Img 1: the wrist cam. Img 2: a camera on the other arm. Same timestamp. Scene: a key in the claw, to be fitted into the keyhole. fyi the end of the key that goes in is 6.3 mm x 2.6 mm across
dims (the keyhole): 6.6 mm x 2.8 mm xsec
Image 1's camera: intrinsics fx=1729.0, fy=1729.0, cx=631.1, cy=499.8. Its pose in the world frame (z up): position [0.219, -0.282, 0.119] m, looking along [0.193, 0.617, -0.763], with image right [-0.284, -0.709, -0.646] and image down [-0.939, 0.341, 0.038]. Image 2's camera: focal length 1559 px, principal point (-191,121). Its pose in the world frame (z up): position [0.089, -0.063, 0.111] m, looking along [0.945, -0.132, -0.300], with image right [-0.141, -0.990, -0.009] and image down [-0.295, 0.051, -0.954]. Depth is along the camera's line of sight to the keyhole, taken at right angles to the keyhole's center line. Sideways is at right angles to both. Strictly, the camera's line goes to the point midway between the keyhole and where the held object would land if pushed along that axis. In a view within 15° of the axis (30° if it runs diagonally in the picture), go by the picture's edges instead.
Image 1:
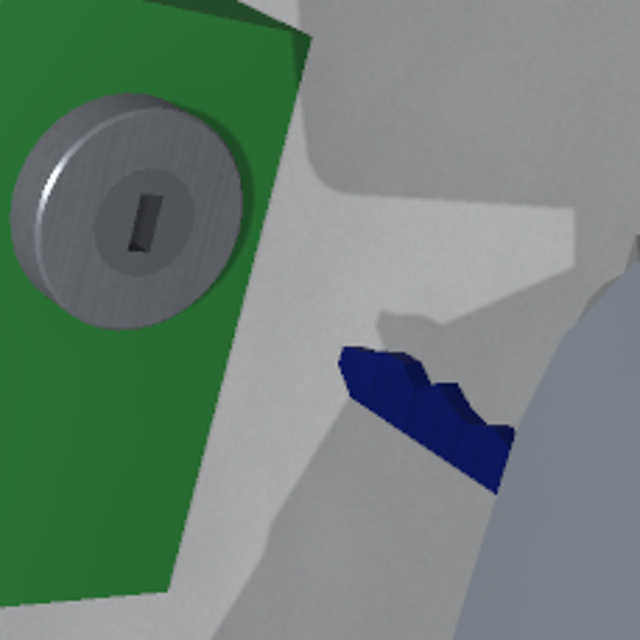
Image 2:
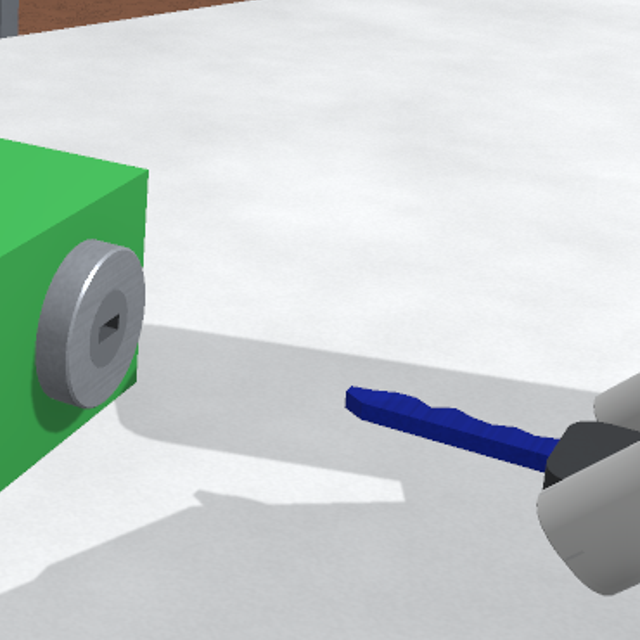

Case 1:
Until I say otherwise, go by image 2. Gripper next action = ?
It's lined up and straight, so slide it straight in.
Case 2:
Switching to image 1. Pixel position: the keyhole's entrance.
(145,223)
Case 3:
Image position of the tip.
(350,355)
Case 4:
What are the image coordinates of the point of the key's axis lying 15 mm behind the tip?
(448,418)
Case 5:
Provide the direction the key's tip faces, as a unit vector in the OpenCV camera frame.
[-0.70, -0.44, 0.57]
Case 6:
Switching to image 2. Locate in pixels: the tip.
(347,396)
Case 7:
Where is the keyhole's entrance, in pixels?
(108,328)
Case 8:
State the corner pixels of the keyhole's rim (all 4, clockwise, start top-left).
(98,327), (119,313), (118,329), (98,344)
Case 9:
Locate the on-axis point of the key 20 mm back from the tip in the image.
(497,438)
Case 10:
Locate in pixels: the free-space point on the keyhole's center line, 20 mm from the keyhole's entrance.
(232,363)
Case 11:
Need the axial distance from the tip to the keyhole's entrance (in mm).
37.1 mm
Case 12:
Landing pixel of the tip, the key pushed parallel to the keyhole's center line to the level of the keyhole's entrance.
(108,328)
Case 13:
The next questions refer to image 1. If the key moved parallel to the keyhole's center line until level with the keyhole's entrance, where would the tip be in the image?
(145,223)
